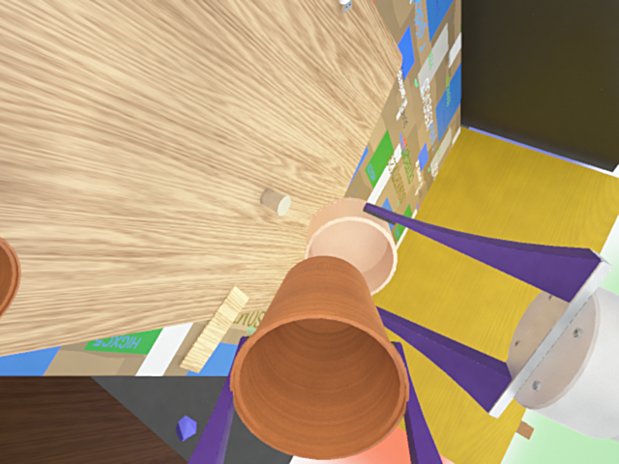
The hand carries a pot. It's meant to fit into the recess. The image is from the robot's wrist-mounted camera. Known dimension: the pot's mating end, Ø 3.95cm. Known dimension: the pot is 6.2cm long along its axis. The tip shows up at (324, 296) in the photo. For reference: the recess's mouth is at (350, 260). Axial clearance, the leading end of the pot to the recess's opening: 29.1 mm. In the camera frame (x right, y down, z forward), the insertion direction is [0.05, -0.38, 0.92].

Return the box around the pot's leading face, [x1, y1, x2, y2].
[280, 255, 368, 333]

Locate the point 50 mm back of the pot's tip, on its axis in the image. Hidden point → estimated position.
(320, 367)

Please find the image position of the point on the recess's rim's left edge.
(307, 261)

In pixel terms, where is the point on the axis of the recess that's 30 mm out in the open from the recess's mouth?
(352, 290)

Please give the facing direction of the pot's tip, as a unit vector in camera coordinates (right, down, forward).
[0.06, -0.35, 0.93]

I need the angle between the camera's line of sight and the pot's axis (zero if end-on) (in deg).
29 degrees

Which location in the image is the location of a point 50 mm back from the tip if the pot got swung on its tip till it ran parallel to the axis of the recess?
(322, 371)

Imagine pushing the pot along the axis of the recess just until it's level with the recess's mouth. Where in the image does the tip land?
(325, 266)

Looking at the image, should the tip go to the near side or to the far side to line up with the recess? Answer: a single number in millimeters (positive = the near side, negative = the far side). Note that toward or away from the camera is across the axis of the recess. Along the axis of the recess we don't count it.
3.1

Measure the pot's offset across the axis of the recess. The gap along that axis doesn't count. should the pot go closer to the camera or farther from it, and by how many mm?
closer to the camera, 3.1 mm

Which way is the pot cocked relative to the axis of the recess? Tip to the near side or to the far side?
far side

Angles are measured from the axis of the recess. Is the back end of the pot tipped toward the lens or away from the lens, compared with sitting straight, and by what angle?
Toward the lens, 2°

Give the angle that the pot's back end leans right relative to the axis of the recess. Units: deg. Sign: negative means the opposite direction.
-1

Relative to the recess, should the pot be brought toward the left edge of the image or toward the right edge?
It should be brought toward the right edge.

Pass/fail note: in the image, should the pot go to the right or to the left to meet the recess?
To the right

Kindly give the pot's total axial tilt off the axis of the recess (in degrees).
2 degrees
